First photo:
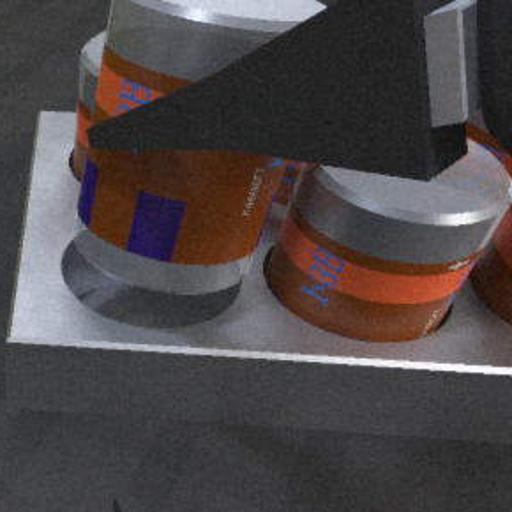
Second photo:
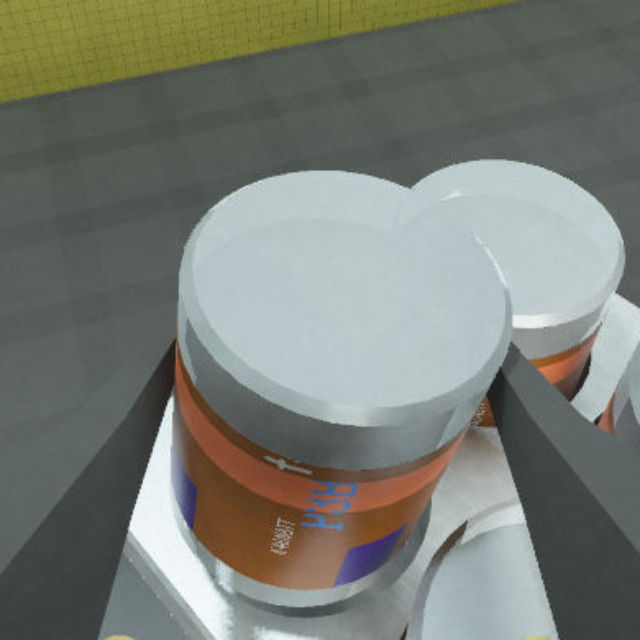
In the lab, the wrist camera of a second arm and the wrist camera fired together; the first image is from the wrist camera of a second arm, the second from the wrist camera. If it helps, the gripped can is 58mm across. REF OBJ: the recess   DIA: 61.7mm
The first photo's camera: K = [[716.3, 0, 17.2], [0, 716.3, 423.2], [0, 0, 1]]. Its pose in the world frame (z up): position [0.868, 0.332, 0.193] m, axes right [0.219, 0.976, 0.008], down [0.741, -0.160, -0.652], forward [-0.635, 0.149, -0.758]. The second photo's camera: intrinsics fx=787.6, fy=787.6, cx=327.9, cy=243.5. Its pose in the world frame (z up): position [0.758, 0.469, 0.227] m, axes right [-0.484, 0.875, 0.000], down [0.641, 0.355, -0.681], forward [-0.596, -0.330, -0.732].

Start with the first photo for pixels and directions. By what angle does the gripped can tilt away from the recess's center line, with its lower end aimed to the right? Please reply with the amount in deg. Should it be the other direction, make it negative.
-4
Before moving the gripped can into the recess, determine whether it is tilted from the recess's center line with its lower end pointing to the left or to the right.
Left
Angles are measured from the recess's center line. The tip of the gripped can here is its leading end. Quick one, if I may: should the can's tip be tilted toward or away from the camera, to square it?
Away
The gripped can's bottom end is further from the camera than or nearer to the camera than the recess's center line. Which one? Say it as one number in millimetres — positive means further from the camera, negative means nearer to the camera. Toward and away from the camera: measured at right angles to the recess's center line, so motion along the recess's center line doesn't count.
-4.9
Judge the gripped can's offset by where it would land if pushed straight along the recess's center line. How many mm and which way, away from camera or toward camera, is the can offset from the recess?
4.9 mm toward the camera.
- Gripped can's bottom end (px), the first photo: (159, 251)
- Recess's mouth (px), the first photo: (150, 268)
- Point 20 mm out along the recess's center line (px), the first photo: (159, 218)
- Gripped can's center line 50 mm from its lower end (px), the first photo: (200, 90)
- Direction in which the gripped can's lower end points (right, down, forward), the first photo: [-0.10, 0.75, 0.66]
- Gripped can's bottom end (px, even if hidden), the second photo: (294, 483)
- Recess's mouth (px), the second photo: (308, 487)
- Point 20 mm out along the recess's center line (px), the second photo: (306, 448)
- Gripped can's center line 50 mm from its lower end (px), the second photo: (329, 356)
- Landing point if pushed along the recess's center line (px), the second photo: (295, 504)
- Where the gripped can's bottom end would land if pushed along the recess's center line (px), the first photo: (154, 278)
